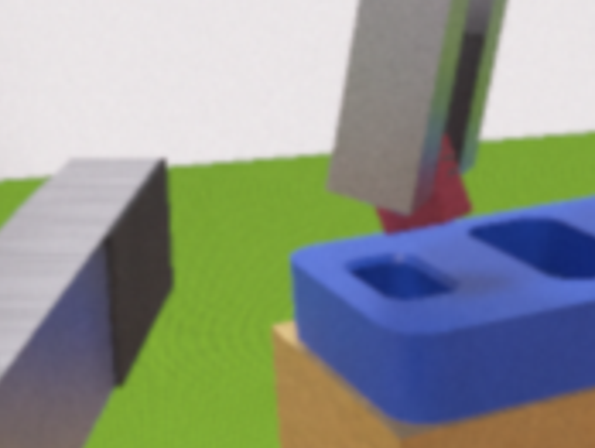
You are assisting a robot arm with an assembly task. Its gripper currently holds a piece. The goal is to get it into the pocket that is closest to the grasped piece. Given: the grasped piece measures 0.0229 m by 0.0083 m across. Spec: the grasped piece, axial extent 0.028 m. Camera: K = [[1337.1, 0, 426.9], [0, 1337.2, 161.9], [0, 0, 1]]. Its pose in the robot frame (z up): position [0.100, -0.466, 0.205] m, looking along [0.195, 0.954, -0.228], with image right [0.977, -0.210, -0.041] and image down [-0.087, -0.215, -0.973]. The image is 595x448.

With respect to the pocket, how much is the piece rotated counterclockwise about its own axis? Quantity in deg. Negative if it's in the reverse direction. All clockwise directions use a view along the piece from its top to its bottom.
14.4
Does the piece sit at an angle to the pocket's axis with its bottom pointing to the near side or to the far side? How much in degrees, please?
near side, 8.6°
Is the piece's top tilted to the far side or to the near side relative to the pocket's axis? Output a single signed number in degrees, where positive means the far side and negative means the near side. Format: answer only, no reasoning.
8.6
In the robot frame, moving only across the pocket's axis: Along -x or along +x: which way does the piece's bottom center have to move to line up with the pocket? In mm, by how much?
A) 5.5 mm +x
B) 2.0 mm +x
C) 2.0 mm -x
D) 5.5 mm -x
D
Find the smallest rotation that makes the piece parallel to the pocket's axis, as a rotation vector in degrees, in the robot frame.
[12, 16, 0]
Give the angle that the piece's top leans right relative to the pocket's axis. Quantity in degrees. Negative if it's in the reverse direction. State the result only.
-18.0
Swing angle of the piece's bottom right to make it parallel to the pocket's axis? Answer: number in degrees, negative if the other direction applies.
-18.0
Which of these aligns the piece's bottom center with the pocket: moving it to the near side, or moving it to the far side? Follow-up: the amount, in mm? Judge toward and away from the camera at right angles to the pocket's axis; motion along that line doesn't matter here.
Can't tell exactly from this view: probably between 4.0 mm to the near side and 6.0 mm to the far side. I'd look again from closer, or from another side.
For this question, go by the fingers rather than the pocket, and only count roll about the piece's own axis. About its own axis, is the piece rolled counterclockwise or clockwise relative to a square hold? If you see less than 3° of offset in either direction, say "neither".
clockwise
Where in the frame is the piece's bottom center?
(428, 224)
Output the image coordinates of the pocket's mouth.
(400, 275)
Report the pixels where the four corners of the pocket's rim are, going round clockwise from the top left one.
(342, 263), (402, 252), (462, 287), (398, 300)
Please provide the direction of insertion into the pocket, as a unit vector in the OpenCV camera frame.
[0.04, 0.97, 0.23]
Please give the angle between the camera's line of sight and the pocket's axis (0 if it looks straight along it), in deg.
72.0°
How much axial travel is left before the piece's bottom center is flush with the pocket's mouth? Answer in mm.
12.0 mm
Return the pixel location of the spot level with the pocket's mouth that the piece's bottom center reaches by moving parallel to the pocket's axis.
(431, 280)
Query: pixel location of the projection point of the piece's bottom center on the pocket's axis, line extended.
(397, 220)
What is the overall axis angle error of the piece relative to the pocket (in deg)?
19.9°
